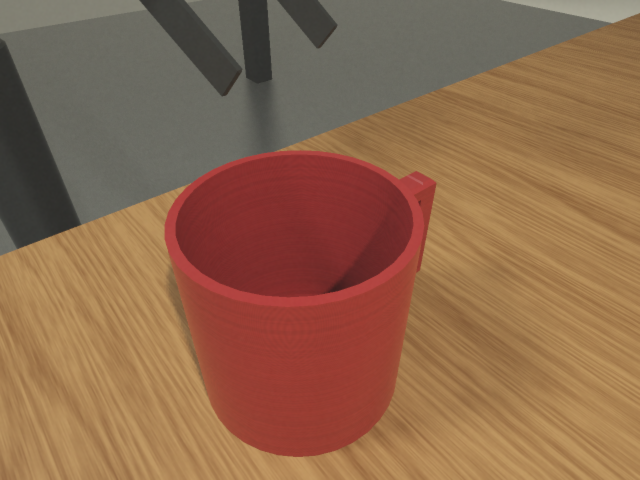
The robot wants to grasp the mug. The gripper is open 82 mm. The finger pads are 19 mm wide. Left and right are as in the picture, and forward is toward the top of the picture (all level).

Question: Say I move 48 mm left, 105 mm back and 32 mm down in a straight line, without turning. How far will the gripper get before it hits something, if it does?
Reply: All the way
